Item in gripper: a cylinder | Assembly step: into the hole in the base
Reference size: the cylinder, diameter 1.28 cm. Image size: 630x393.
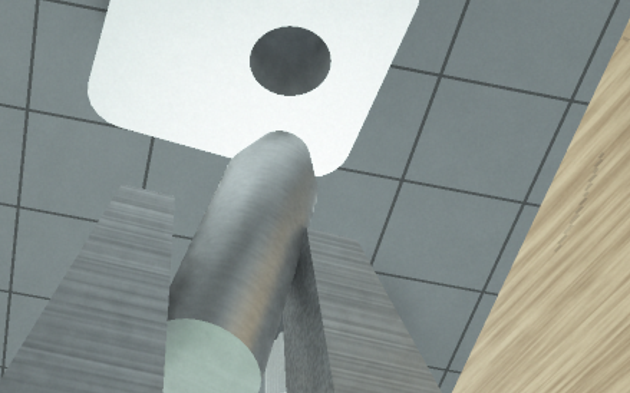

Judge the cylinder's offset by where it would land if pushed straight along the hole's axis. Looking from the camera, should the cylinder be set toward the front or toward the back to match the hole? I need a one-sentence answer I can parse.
It should be set toward the front.

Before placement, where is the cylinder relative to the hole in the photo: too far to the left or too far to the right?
It's too far to the left.

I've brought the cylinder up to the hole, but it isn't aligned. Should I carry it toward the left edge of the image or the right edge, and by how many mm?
The right edge, 1 mm

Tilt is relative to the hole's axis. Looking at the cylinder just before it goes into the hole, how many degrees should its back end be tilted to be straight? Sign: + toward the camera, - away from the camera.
-4°

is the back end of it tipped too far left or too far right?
left

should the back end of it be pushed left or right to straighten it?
right
